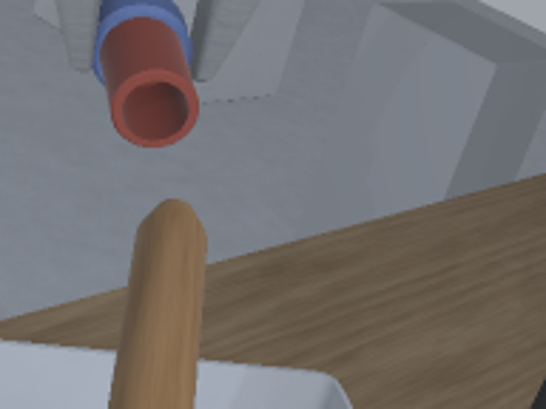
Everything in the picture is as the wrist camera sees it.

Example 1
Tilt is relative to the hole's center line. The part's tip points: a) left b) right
b
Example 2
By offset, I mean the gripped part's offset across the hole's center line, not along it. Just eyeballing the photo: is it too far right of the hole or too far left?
It's too far left.
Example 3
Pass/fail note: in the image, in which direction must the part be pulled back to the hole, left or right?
Right
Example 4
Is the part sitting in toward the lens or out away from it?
in
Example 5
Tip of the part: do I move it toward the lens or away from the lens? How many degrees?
Toward the lens, 4°
